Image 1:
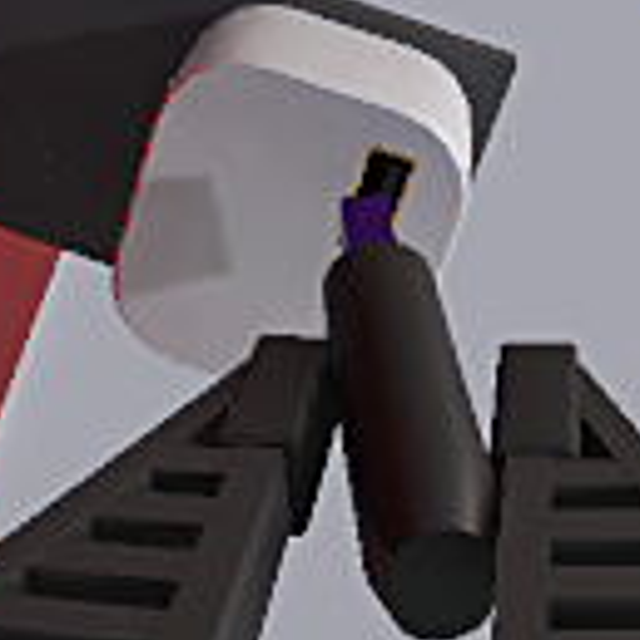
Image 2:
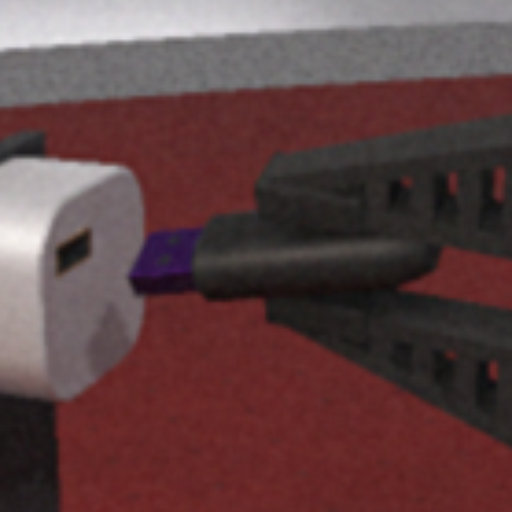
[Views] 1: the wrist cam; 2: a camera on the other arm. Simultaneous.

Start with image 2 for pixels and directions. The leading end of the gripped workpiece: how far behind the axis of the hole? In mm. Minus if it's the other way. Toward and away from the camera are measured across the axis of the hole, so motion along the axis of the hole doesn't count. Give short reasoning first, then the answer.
Image 2: leading end at (141, 264), hole at (73, 251)
Image 1: leading end at (364, 247), hole at (375, 203)
Let g be the gap along the axis, d the offset away from image 2's camera, and s the offset downward in image 2
s ≈ 0.7 mm
In image 2 it looks 11.1 mm out along the axis: 0.9 g + 0.44 d = 11.1
In image 1 it looks 4.5 mm out along the axis: 0.41 g + 0.79 d - 0.45 s = 4.5
Solving: g = 12.5 mm, d = -0.4 mm
Final answer: -0.4
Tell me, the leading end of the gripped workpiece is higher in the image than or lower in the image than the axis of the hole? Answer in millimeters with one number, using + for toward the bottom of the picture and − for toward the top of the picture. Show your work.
Leading end at (141, 264), hole at (73, 251)
Gap along the axis ≈ 12.7 mm
Pushed straight in, it lands at (71, 255)
Its miss has a component of 4.2 px toward the bottom of the picture
Scale that way ≈ 6.1 px/mm
Offset = 4.2 / 6.1 = 0.7 mm
Final answer: +0.7
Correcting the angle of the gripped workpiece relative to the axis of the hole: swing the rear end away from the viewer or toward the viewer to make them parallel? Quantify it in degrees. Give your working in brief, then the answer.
If it were straight, the gripped workpiece would be seen about 66° from end-on
It's seen about 64° from end-on
Its rear end leans 66 - 64 = 2° toward the viewer, so its leading end points away from the viewer
Final answer: away, 2°
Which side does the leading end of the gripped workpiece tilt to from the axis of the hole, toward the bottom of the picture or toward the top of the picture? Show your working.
Leading end at (141, 264)
30 mm back along its center line: (316, 249)
If it were straight, that would be at (318, 286)
The difference has a component of 37.0 px toward the top of the picture
At about 6.51 px/mm, that's 37.0 / 6.51 = 5.7 mm
Its rear end leans asin(5.7 / 30) = 11° that way, so its leading end points toward the bottom of the picture
Final answer: down
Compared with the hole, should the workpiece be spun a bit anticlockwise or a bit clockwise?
clockwise
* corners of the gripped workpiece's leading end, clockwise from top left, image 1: (339, 197), (384, 193), (389, 295), (345, 299)
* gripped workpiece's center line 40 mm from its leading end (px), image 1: (424, 508)
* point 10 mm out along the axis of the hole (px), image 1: (368, 243)
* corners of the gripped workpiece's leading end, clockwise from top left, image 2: (148, 231), (157, 253), (134, 298), (125, 276)
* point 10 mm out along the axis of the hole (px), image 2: (128, 258)
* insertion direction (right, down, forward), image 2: [-0.91, -0.15, 0.39]
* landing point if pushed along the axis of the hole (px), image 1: (373, 196)
